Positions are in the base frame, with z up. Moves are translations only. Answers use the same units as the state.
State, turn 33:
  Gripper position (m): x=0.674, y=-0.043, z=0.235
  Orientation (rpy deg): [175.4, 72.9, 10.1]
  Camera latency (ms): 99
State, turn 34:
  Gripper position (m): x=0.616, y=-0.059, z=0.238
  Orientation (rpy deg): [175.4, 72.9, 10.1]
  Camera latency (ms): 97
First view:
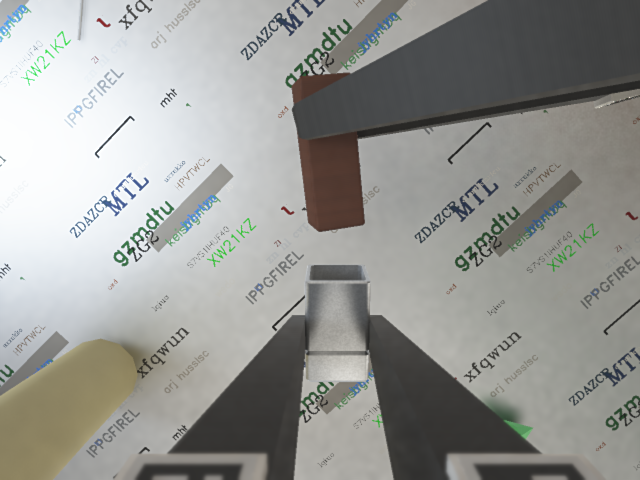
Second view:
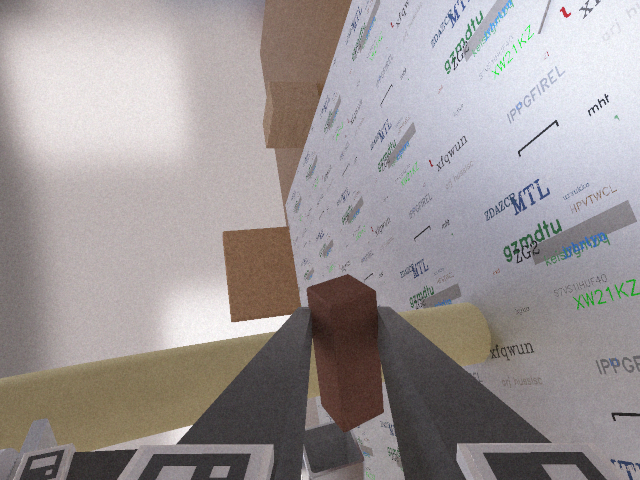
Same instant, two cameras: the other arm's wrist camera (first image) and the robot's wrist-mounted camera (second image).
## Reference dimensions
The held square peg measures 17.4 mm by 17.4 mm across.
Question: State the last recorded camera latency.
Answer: 97 ms
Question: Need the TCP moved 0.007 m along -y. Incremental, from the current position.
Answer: x=0.000, y=-0.007, z=0.000
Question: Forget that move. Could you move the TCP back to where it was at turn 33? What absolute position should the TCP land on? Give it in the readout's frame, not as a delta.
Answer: x=0.674, y=-0.043, z=0.235
